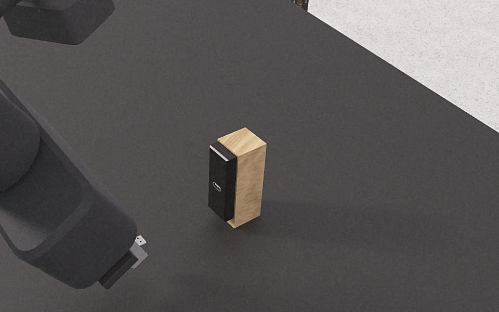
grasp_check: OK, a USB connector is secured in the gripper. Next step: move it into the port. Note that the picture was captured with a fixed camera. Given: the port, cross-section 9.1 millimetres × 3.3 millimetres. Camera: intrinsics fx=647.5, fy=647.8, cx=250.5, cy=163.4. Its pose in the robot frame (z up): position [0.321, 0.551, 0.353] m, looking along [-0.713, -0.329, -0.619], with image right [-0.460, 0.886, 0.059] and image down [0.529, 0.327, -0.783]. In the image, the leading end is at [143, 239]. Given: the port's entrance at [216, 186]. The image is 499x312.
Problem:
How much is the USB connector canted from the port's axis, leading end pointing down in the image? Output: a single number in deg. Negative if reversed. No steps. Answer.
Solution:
0
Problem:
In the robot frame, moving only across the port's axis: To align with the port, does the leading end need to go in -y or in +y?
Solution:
-y
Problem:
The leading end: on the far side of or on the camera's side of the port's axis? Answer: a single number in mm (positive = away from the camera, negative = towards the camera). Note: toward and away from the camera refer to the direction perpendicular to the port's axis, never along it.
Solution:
-1
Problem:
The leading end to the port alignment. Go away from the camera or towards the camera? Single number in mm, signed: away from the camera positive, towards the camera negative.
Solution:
1
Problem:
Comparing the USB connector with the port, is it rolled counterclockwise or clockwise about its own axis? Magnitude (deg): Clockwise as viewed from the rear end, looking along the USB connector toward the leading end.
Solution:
Unclear from this view: somewhere between 9° clockwise and 30° counterclockwise. I'd look again from closer, or from another side.
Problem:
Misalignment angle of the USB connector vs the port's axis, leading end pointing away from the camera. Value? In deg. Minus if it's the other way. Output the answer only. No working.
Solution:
0
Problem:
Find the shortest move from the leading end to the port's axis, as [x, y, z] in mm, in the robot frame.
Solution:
[-3.9, -8.8, 6.9]
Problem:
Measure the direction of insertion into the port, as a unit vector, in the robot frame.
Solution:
[-0.92, 0.40, 0.00]
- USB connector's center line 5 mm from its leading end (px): [137, 242]
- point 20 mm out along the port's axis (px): [194, 196]
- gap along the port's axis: 70 mm
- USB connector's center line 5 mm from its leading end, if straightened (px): [137, 242]
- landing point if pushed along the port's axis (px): [224, 200]
